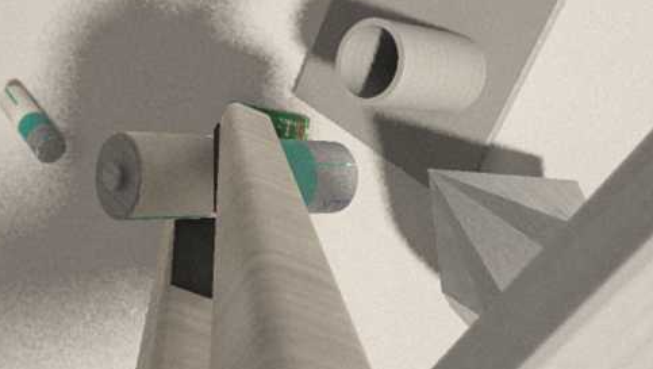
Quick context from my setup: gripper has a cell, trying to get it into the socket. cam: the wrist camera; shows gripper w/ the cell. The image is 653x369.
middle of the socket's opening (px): (368, 61)
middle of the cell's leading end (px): (331, 177)
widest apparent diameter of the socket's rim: 74 px
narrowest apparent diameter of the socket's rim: 56 px
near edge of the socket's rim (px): (398, 62)
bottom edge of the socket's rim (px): (365, 98)
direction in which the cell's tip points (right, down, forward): [0.79, 0.02, 0.61]
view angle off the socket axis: 41 degrees
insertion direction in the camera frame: [0.79, 0.02, 0.61]
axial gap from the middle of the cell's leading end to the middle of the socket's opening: 21.5 mm
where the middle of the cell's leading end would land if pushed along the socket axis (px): (400, 177)
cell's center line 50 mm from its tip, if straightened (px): (116, 175)

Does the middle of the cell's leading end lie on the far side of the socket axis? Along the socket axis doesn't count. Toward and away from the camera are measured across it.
no

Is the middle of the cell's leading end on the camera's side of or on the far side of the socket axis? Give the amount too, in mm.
camera's side, 11.6 mm

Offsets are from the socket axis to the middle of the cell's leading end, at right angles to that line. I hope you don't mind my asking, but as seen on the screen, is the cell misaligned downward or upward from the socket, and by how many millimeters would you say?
Downward, 24.6 mm

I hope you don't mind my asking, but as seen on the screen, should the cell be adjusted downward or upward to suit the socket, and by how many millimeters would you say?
Upward, 24.6 mm
